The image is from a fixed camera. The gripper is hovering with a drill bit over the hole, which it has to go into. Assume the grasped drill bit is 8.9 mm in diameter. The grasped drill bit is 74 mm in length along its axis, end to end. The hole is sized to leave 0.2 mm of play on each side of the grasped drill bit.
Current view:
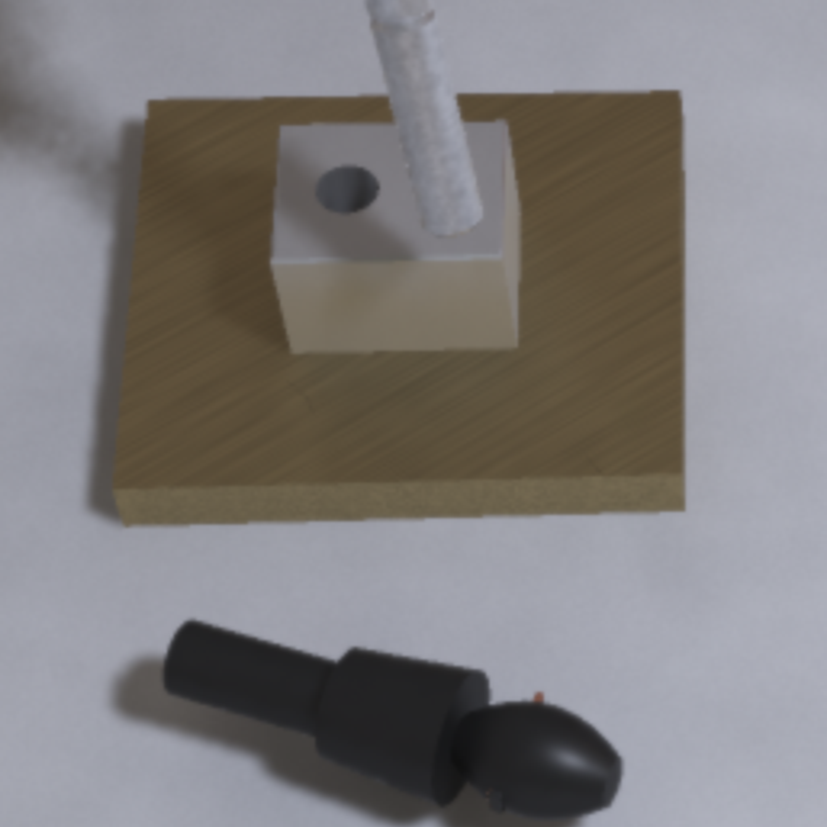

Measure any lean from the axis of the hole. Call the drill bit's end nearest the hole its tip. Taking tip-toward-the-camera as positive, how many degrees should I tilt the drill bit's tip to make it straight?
-20 degrees
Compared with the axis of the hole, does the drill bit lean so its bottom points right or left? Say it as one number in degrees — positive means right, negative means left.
3
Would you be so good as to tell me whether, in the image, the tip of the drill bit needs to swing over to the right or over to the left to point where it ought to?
It needs to swing 3° over to the left.
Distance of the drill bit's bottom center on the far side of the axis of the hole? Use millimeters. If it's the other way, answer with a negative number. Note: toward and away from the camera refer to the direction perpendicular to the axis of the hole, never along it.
-25.9
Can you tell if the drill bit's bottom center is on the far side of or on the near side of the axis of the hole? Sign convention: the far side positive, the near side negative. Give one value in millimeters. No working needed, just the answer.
-25.9
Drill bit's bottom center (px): (453, 223)
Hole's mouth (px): (347, 189)
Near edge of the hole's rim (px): (351, 213)
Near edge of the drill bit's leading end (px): (455, 236)
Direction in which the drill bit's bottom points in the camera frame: [0.08, 0.77, 0.63]
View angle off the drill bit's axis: 61°
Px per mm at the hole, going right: 6.9
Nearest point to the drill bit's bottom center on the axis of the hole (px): (329, 104)
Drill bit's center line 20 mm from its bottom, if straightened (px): (437, 128)
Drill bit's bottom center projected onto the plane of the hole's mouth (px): (467, 307)
